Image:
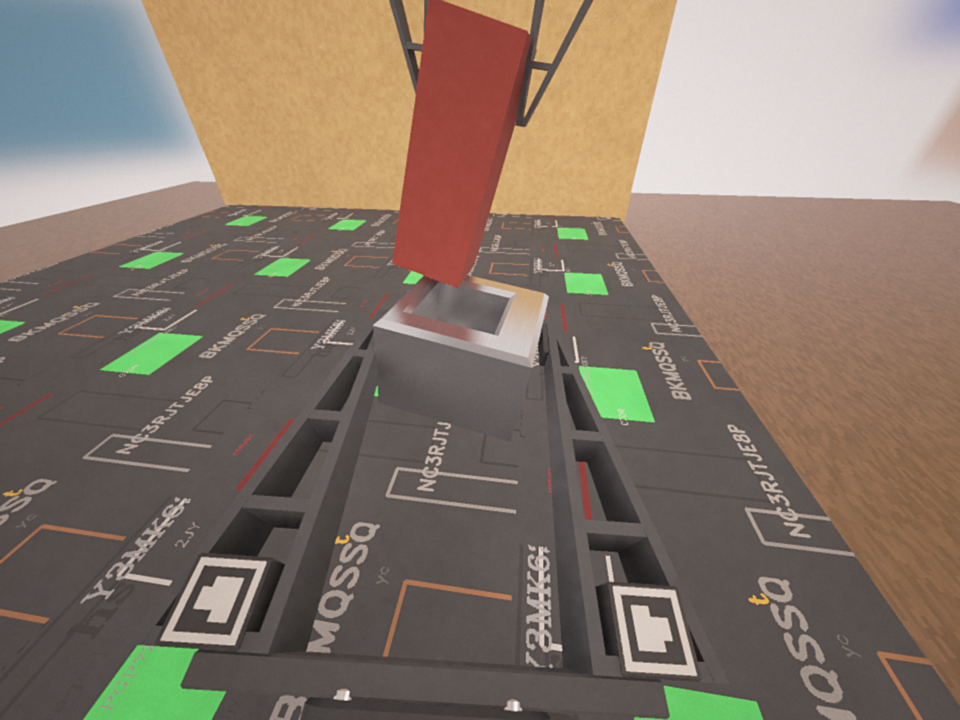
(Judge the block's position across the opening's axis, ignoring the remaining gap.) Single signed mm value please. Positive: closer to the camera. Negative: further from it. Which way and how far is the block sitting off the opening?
-24.0
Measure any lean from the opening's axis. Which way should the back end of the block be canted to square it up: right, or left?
It should be canted left.
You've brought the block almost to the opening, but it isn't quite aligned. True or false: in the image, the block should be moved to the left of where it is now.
False
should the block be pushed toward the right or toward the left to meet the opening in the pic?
toward the right
